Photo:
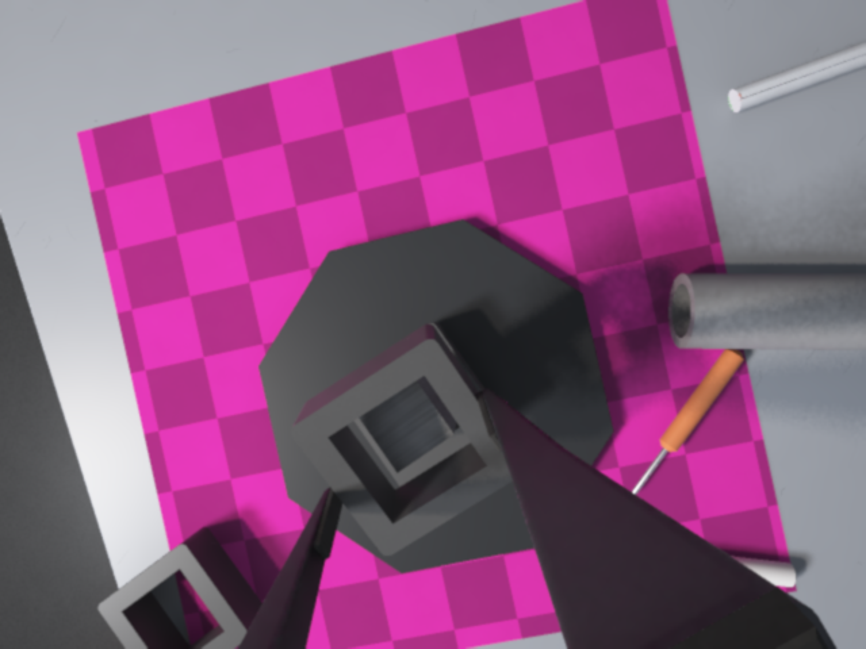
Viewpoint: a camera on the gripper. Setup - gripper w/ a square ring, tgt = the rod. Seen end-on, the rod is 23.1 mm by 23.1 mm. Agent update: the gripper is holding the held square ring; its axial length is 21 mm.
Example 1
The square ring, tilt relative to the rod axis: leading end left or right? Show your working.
Leading end at (408,424)
20 mm back along its center line: (408,450)
If it were straight, that would be at (400,437)
The difference has a component of 7.5 px right
At about 3.46 px/mm, that's 7.5 / 3.46 = 2.2 mm
Its rear end leans asin(2.2 / 20) = 6° that way, so its leading end points left
So: Left

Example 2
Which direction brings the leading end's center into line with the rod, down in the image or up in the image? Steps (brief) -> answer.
Leading end at (408,424), rod at (405,425)
Gap along the axis ≈ 5.6 mm
Pushed straight on, it lands at (410,421)
Its miss has a component of 4.1 px up in the image
Scale that way ≈ 3.0 px/mm
Offset = 4.1 / 3.0 = 1.4 mm
So: Down

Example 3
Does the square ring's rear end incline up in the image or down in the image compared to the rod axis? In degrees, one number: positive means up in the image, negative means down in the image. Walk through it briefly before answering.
Leading end at (408,424)
20 mm back along its center line: (408,450)
If it were straight, that would be at (400,437)
The difference has a component of 12.9 px down in the image
At about 3.46 px/mm, that's 12.9 / 3.46 = 3.7 mm
Its rear end leans asin(3.7 / 20) = 11° that way, so its leading end points up in the image
So: -11

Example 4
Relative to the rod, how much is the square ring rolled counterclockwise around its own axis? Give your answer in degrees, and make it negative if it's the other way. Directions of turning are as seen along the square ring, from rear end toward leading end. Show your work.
Across its leading end, its midline runs from (345,464) to (473,383)
Matched to the rod, that would run from (347,466) to (471,381)
So it's rolled about 2° clockwise
So: -2
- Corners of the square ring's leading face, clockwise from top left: (301,404), (430,320), (513,443), (388,521)
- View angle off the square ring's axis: 22 deg
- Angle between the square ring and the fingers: 0 deg
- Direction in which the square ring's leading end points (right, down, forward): [-0.03, -0.21, 0.98]
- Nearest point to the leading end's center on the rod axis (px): (403,428)
